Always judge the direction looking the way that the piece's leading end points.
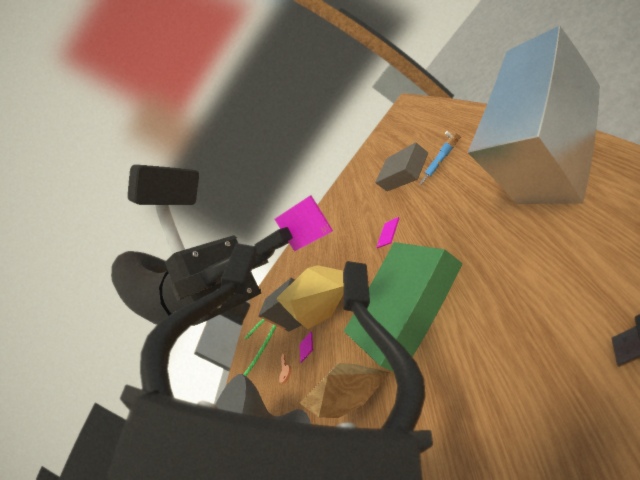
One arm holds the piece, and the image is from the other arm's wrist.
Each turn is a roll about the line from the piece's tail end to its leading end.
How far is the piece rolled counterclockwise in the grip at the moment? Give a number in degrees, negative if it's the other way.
-10

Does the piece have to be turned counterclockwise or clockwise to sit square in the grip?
Counterclockwise
